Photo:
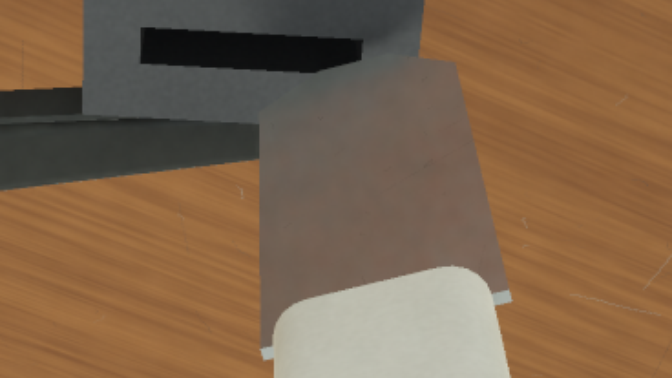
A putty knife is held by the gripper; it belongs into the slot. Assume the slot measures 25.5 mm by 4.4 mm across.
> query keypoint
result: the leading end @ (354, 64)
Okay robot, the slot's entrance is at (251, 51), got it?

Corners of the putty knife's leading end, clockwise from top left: (319, 71), (388, 53), (389, 58), (320, 76)
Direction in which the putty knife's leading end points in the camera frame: [-0.02, -0.56, 0.83]
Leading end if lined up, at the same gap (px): (251, 60)
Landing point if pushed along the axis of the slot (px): (353, 56)
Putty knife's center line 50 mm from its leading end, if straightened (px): (379, 261)
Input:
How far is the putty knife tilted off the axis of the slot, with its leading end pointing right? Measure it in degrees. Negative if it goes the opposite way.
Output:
0.1
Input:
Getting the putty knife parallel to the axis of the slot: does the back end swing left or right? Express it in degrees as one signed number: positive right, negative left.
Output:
0.1
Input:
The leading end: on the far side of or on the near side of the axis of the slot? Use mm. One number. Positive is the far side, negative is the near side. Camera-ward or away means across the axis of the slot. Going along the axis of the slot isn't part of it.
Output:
1.3
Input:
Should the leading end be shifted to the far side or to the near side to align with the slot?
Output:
Near side
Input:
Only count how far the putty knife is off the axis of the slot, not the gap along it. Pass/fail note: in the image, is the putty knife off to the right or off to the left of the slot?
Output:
Off to the right
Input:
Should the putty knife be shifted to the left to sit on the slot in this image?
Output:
Yes
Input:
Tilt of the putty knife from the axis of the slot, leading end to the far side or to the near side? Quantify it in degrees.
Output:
Near side, 1.2°
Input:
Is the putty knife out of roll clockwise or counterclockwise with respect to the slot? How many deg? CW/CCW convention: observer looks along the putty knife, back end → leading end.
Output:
Counterclockwise, 18.5°
